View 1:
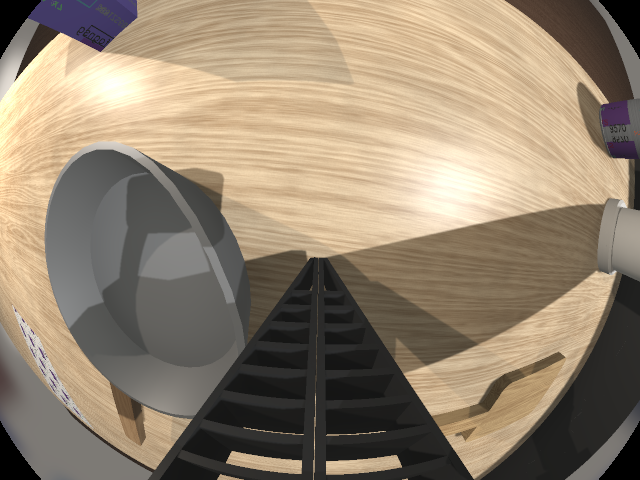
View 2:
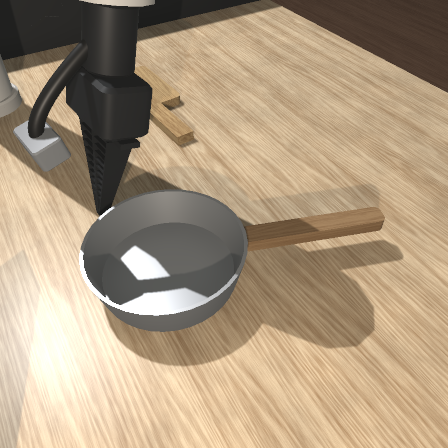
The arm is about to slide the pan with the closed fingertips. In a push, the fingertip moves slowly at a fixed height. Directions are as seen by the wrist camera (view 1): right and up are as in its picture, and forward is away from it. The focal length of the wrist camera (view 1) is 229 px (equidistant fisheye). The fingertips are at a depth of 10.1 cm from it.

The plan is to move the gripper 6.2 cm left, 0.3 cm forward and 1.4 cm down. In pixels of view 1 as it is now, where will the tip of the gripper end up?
(198, 291)

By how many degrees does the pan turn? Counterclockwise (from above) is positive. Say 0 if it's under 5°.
0

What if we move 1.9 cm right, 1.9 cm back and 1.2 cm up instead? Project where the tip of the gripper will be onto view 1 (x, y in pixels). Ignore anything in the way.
(370, 241)
